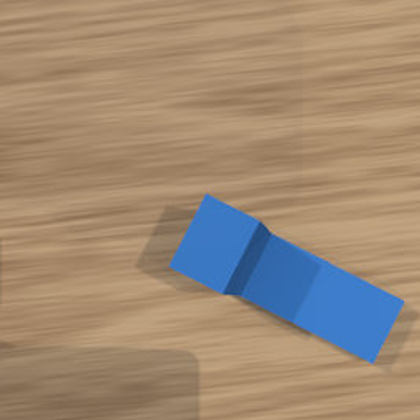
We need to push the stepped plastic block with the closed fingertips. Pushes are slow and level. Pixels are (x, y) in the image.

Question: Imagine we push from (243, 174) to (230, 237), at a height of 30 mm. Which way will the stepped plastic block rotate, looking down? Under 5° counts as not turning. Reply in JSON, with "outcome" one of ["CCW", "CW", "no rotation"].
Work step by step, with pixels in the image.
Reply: In the image, it goes mostly down.
The center of mass is at (271, 272).
The push's line passes left of the center of mass.
Pushing down, left of the center of mass, turns it counterclockwise.
Answer: {"outcome": "CCW"}
